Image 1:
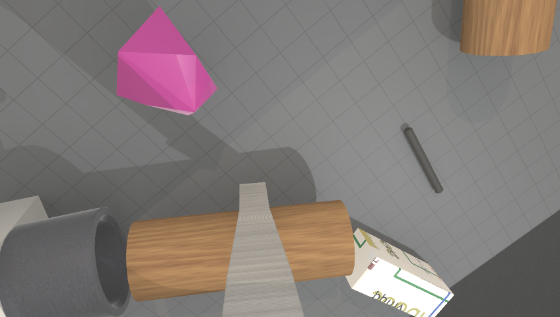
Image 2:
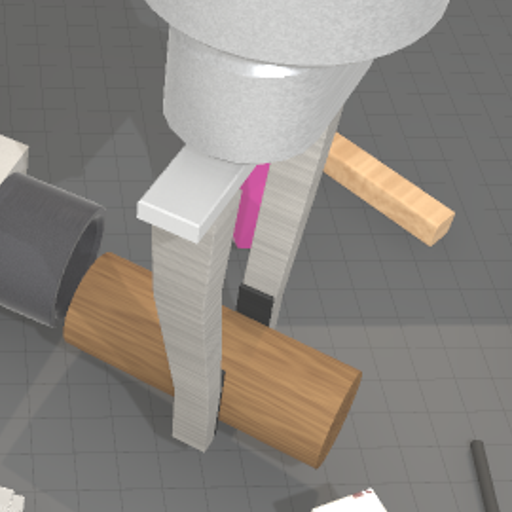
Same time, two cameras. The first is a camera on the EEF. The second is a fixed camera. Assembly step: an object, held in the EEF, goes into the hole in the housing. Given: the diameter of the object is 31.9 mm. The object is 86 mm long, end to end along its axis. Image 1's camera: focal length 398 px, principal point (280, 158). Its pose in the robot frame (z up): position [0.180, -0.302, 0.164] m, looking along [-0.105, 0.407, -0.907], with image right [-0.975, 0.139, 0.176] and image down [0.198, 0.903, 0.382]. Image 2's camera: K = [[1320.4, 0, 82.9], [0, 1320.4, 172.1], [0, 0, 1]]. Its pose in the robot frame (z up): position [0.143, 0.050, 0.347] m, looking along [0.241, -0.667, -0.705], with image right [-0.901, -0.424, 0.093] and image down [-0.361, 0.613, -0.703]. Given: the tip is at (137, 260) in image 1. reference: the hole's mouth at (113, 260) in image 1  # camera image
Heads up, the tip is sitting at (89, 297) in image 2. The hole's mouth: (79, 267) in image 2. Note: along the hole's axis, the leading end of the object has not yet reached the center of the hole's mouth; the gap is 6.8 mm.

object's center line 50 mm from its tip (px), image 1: (259, 246)
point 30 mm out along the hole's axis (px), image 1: (190, 243)
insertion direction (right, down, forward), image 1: [-0.97, 0.20, -0.11]
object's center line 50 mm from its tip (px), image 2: (230, 366)
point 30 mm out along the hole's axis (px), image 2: (165, 303)
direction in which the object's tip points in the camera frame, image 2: [-0.86, -0.39, 0.34]
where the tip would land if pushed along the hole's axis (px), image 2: (70, 289)
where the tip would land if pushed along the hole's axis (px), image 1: (120, 264)

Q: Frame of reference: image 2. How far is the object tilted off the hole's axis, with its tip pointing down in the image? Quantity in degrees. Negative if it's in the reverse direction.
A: -3

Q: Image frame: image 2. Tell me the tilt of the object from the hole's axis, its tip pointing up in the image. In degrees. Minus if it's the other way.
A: 3

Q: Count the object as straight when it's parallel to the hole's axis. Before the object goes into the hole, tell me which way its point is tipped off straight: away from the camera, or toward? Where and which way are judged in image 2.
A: Away

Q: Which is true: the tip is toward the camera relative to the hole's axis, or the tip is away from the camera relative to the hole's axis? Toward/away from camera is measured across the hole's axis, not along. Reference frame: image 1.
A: away
